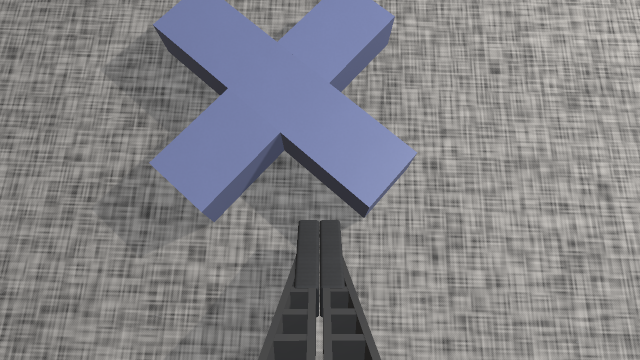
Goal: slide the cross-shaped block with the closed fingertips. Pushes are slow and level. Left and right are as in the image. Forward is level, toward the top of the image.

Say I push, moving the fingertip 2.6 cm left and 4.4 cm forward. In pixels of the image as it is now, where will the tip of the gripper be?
(254, 123)

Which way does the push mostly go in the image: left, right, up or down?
up

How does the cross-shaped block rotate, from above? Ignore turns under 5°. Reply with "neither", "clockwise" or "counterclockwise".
clockwise
